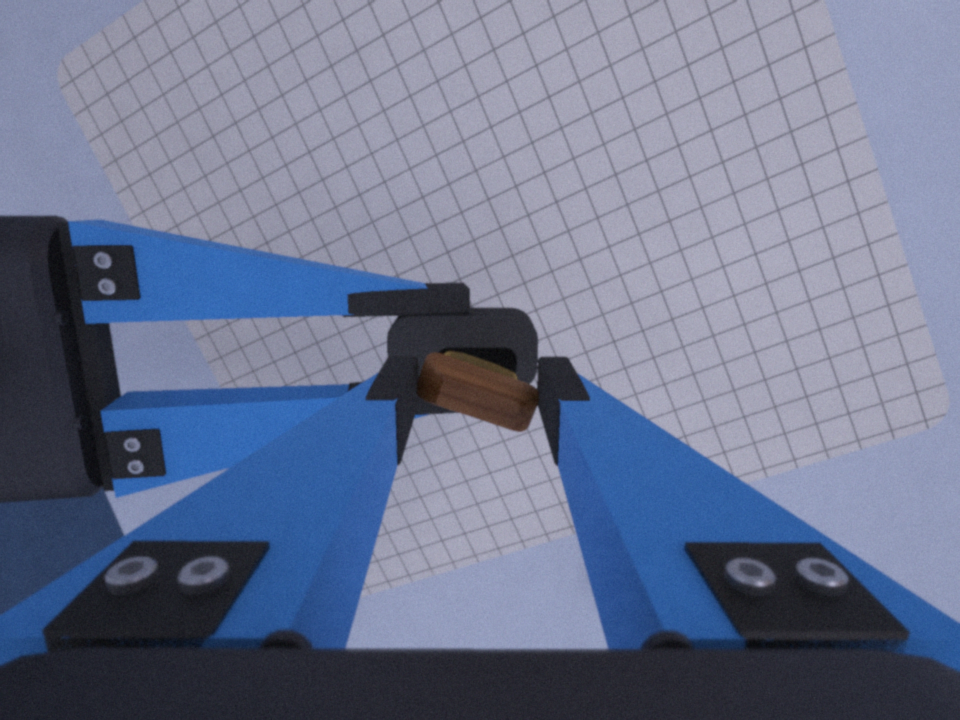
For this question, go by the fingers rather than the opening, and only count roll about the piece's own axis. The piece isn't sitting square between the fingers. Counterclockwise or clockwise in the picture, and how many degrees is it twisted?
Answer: Clockwise, 19.4°
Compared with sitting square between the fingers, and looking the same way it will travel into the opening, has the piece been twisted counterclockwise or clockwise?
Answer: clockwise
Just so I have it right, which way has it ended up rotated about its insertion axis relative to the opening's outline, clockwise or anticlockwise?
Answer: Clockwise
